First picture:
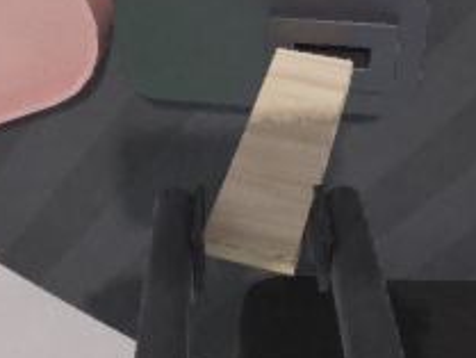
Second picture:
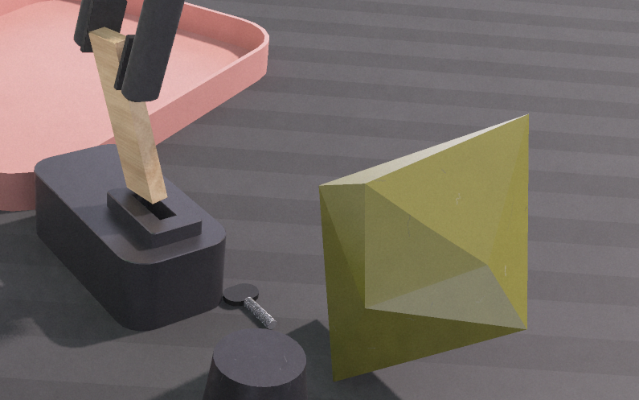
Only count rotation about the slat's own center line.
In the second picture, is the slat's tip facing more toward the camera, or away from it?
Away
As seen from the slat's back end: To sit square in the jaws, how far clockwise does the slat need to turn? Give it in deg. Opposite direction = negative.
3
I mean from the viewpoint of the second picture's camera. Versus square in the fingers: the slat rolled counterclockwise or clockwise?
Counterclockwise
